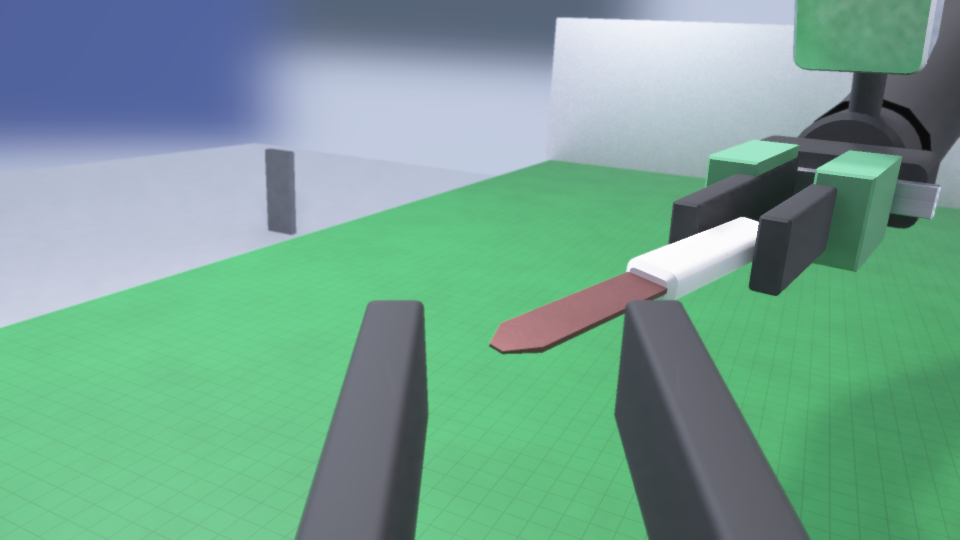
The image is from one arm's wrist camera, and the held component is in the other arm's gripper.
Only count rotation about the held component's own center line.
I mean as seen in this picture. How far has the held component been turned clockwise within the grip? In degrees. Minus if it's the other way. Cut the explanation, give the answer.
7.0
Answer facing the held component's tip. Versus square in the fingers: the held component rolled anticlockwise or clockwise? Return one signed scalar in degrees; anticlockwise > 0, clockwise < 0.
-7.0
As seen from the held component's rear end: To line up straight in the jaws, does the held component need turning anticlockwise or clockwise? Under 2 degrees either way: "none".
clockwise
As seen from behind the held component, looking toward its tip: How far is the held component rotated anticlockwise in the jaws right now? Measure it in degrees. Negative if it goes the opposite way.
7.0
